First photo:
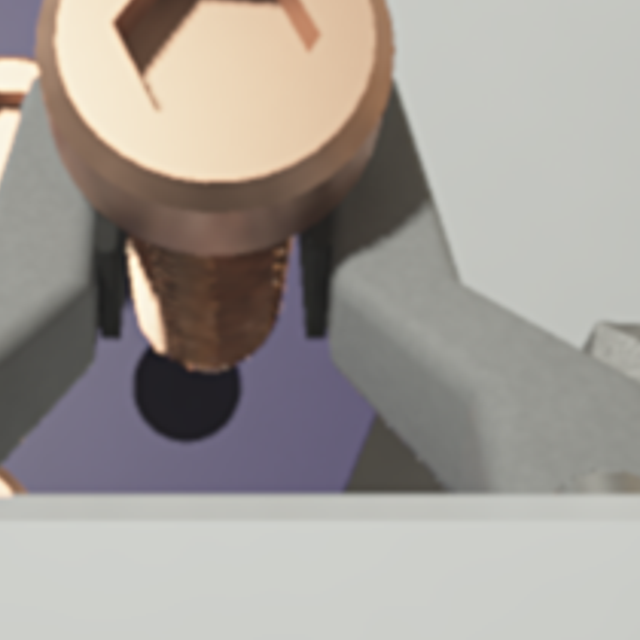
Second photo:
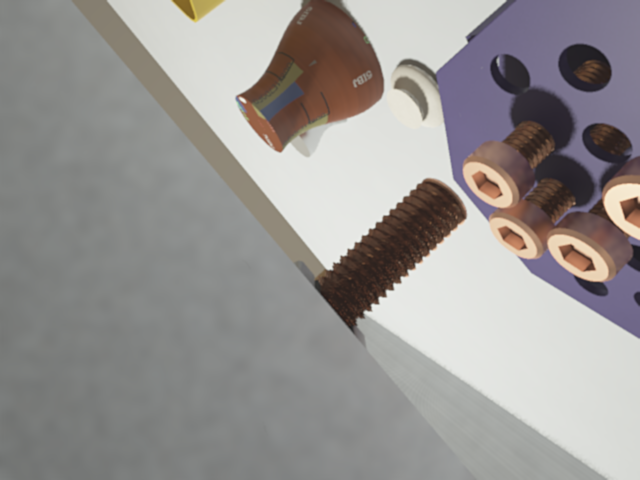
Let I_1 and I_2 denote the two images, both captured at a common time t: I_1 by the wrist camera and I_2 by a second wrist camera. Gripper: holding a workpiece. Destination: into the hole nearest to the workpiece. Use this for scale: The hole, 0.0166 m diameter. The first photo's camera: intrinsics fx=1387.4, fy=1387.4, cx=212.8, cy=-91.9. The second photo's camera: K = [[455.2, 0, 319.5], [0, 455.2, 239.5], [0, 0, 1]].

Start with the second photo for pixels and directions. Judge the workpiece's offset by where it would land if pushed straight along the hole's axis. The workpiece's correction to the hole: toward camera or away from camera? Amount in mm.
Away from camera, 5.2 mm.

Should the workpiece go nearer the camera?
No

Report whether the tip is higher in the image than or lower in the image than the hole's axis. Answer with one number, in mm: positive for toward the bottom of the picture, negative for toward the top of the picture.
-0.6

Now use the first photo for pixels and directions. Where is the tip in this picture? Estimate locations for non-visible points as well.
[209, 298]

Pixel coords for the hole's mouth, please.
[187, 384]

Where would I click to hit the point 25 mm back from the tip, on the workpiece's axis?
[211, 224]

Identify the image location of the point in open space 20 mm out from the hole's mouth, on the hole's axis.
[185, 353]

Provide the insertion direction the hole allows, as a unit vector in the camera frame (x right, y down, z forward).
[0.00, 0.51, 0.86]

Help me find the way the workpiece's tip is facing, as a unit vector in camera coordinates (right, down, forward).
[-0.01, 0.52, 0.86]

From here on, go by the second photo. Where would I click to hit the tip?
[445, 199]

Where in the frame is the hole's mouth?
[583, 68]

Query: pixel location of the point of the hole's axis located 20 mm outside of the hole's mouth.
[540, 110]

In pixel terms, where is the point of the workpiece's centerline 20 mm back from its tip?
[391, 249]

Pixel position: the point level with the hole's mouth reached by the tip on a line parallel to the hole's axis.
[593, 56]

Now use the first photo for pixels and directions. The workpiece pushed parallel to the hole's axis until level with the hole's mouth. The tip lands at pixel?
[209, 413]
